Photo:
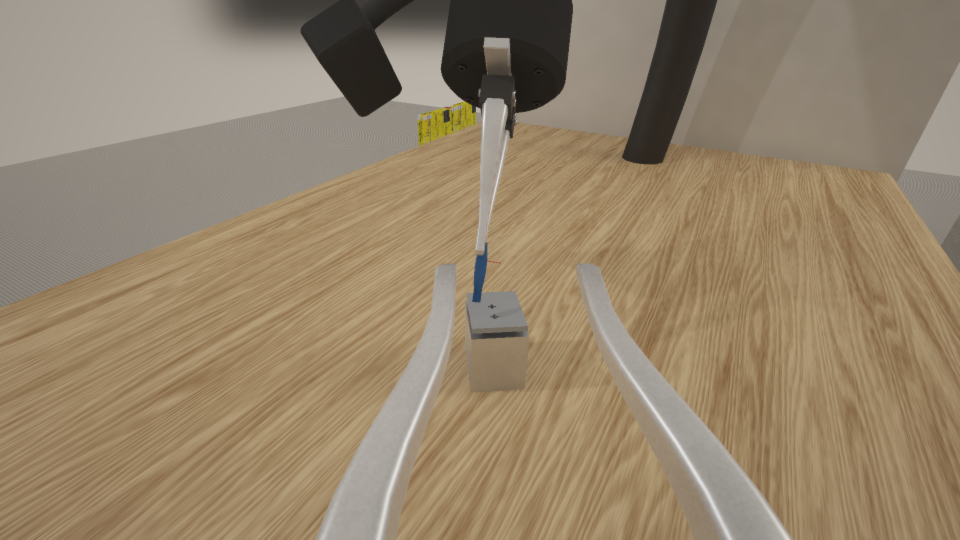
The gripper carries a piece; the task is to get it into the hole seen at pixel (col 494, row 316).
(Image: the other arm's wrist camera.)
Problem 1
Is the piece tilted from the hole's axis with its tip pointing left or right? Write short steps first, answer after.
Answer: Tip at (476, 302)
20 mm back along its center line: (480, 266)
If it were straight, that would be at (476, 269)
The difference has a component of 3.8 px right
At about 1.83 px/mm, that's 3.8 / 1.83 = 2.1 mm
Its tail end leans asin(2.1 / 20) = 6° that way, so its tip points left
Answer: Left
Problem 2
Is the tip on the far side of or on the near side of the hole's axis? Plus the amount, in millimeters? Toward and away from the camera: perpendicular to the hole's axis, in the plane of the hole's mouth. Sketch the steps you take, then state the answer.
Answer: Tip at (476, 302), hole at (494, 316)
Gap along the axis ≈ 10.2 mm
Pushed straight in, it lands at (476, 317)
Its miss has a component of 1.7 px to the near side
Scale that way ≈ 0.94 px/mm
Offset = 1.7 / 0.94 = 1.8 mm
Answer: 1.8 mm to the near side
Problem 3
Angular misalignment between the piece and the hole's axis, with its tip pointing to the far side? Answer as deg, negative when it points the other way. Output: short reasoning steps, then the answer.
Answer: If it were straight, the piece would be seen about 60° from end-on
It's seen about 94° from end-on
Its tail end leans 94 - 60 = 34° to the far side, so its tip points to the near side
Answer: -34
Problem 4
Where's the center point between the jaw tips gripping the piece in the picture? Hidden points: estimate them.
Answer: (480, 256)
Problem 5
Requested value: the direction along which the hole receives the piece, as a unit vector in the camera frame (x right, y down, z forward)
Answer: [-0.01, 0.90, 0.44]
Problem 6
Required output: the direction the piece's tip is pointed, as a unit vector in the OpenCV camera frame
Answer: [-0.13, 0.98, -0.13]
